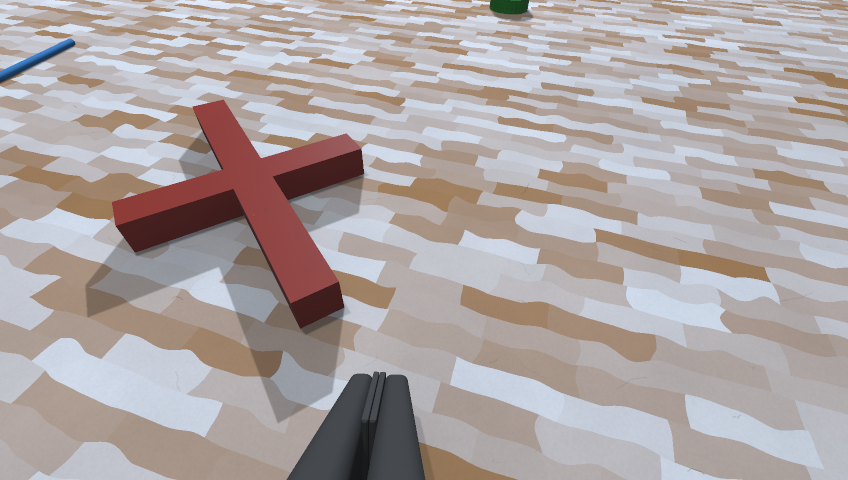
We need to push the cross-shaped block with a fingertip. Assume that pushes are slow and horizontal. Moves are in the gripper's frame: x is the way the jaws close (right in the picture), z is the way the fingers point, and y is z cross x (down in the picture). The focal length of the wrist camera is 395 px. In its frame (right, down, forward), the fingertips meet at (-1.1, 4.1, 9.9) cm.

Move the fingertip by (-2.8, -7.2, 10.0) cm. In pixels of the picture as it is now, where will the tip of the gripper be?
(344, 142)

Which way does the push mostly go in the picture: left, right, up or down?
up

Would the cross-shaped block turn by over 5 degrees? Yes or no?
Yes
